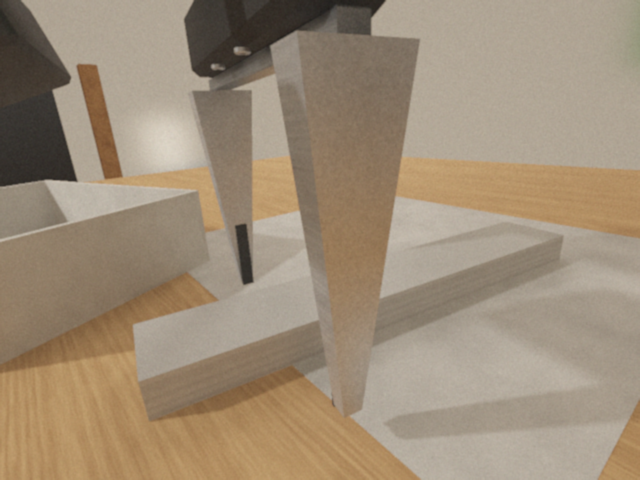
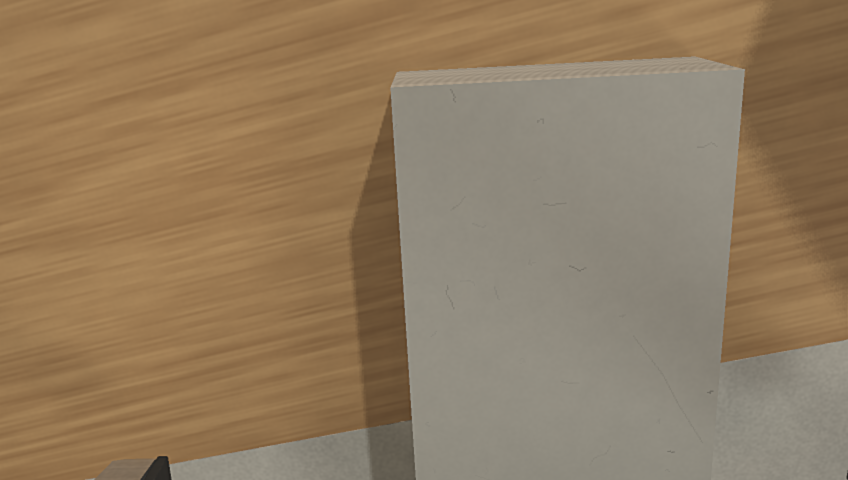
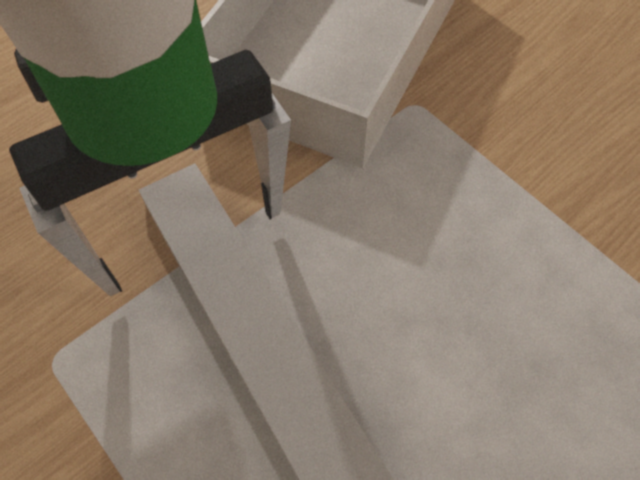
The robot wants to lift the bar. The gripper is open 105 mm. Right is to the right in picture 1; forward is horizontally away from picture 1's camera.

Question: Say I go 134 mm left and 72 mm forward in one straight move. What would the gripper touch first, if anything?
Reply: The bar
